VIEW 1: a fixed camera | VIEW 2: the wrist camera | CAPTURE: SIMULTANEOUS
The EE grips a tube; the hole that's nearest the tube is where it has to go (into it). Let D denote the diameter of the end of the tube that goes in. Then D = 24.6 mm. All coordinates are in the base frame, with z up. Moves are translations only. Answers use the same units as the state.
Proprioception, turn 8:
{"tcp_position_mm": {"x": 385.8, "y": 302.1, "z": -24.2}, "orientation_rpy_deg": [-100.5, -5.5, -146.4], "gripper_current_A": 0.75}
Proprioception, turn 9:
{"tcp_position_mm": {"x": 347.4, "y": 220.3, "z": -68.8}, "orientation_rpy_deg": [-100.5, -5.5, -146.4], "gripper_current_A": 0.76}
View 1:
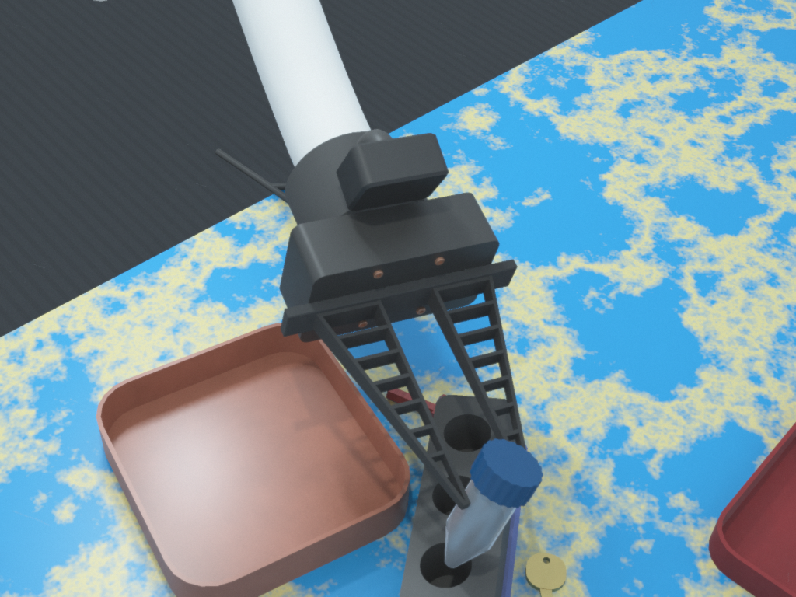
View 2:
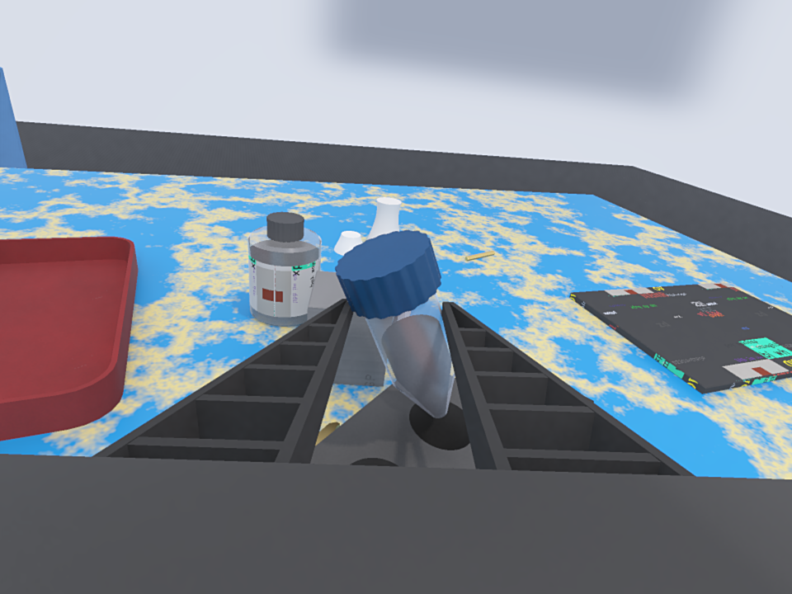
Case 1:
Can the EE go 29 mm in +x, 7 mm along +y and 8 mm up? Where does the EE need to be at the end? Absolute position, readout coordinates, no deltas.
{"x": 376.4, "y": 227.3, "z": -60.8}
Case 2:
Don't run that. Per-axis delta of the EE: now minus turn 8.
{"x": -38.4, "y": -81.8, "z": -44.6}
